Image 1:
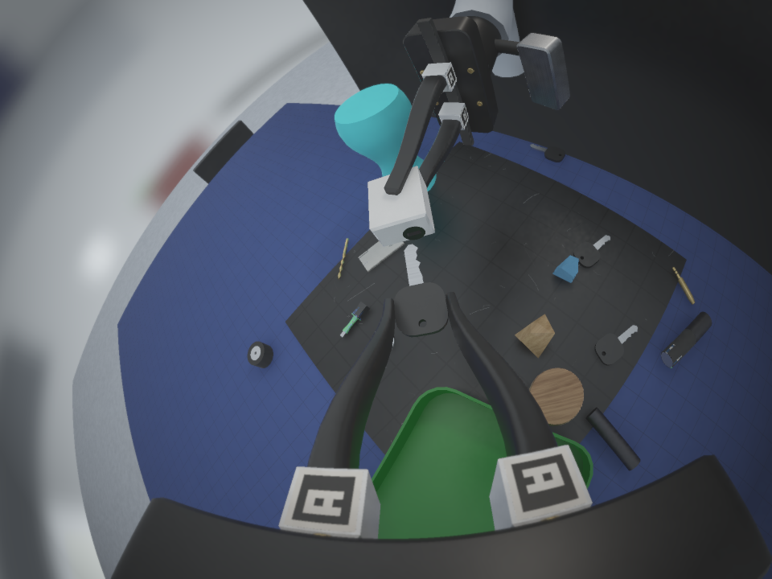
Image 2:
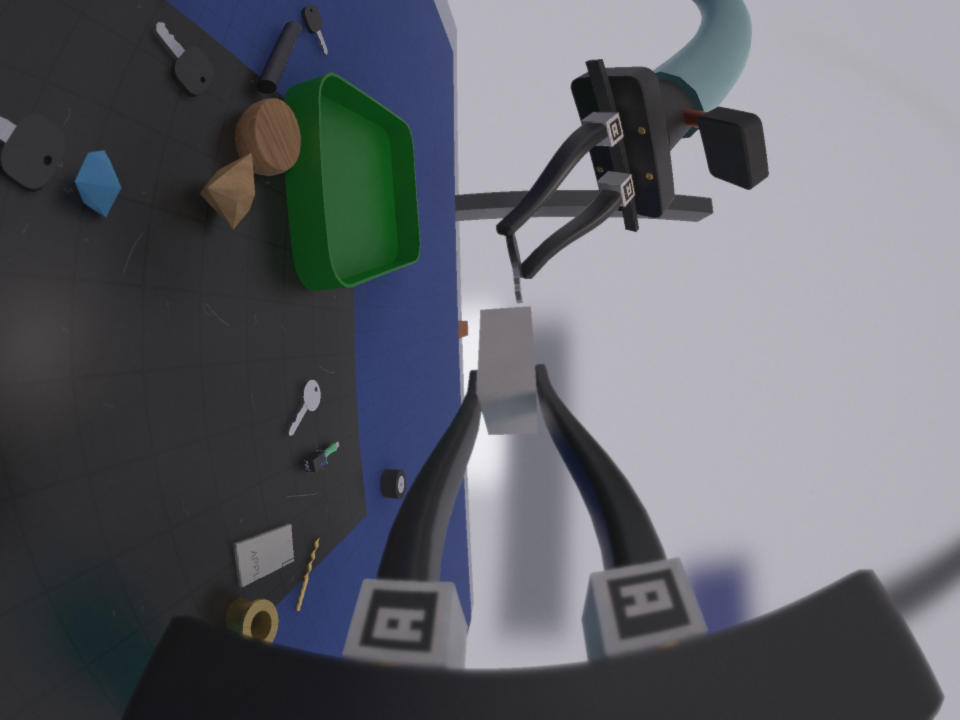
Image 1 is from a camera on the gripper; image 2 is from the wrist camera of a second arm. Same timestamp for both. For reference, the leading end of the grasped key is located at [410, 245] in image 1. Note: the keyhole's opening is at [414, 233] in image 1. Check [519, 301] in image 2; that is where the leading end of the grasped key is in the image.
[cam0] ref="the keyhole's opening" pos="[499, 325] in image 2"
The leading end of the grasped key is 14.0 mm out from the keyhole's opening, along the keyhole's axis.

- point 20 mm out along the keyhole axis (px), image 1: [417, 262]
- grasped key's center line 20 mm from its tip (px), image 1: [416, 278]
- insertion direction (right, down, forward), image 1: [-0.06, -0.91, 0.42]
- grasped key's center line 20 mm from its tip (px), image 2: [516, 272]
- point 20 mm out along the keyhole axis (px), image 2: [499, 292]
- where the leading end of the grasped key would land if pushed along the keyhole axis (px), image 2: [520, 324]
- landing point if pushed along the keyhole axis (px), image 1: [408, 225]
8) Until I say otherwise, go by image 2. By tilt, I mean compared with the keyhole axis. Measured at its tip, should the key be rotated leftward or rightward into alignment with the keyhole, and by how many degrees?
Leftward, 2°
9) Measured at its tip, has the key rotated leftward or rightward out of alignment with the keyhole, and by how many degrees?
Rightward, 2°
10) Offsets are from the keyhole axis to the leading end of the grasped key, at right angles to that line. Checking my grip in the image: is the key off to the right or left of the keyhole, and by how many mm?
Right, 9.0 mm
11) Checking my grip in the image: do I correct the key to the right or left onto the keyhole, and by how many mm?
Left, 9.0 mm
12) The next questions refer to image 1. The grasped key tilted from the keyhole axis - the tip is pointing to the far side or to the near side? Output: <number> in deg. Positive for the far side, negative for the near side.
-2
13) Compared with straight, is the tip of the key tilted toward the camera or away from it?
The tip is tilted 2° toward the camera.
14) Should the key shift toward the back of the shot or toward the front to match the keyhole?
Toward the back
